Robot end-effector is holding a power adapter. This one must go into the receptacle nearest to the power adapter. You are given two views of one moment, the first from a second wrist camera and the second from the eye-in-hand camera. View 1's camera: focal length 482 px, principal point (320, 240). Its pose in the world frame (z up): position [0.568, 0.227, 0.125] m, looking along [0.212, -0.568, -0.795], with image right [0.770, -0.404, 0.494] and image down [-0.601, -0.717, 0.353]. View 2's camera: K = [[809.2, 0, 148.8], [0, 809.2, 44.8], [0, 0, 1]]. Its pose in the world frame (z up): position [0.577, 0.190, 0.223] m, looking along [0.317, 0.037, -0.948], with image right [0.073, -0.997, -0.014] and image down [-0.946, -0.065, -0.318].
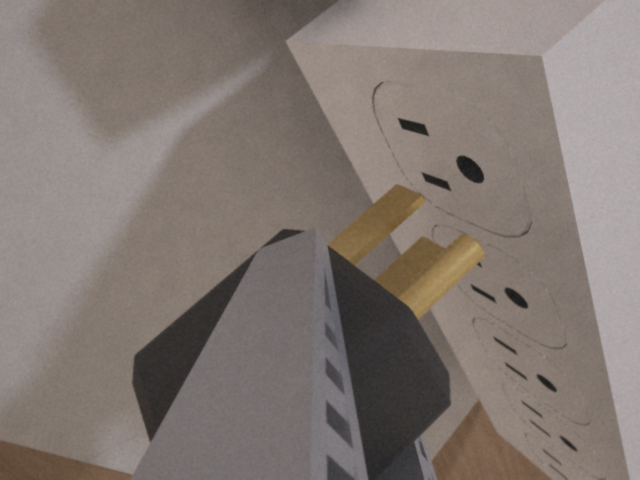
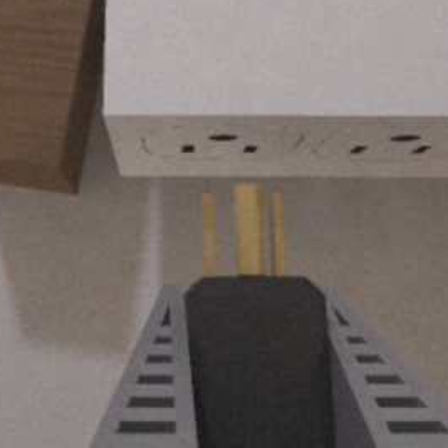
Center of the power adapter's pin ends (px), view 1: (446, 230)
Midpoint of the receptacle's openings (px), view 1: (444, 161)
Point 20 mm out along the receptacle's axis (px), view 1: (360, 236)
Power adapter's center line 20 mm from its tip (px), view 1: (353, 315)
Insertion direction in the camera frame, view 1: [0.74, -0.65, 0.17]
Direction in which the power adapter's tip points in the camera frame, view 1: [0.74, -0.65, 0.16]
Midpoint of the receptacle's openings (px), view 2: (221, 144)
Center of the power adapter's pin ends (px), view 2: (243, 188)
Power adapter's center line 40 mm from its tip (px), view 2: (251, 428)
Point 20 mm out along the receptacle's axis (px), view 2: (223, 247)
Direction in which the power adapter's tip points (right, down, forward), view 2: [0.00, -0.95, 0.31]
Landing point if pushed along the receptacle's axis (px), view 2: (241, 134)
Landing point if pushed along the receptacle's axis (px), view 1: (490, 189)

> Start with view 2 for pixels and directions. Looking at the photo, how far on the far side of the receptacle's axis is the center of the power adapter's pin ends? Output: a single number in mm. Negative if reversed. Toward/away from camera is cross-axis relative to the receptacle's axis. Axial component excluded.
-8.8

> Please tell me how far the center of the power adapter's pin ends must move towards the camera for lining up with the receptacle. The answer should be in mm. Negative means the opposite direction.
-8.8

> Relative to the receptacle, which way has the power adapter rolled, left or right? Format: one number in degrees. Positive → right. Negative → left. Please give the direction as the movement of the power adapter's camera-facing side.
0.8

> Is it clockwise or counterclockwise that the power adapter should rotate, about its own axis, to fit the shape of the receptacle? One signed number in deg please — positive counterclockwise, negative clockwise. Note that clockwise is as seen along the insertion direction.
0.8

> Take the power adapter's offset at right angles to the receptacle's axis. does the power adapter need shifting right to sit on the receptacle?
no

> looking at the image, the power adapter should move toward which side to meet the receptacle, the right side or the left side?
the left side

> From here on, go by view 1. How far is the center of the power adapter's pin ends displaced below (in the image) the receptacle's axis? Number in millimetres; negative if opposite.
8.5

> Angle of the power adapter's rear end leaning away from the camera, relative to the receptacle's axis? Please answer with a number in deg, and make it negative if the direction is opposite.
0.8

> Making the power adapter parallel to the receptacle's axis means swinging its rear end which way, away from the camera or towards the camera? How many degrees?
Towards, 0.8°
